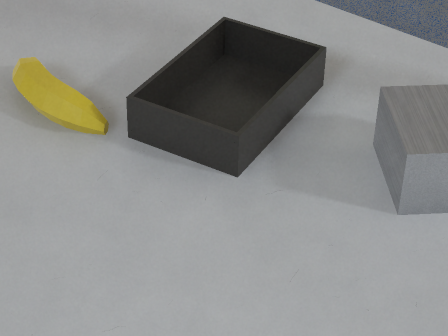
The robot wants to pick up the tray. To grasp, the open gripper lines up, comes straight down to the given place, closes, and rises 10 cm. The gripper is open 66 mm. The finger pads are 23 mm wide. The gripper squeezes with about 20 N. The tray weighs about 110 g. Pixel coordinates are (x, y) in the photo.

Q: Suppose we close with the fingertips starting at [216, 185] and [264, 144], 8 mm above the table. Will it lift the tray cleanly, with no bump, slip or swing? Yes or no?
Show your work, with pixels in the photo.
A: Way in: a finger hits the tray at [264, 111].
Answer: No
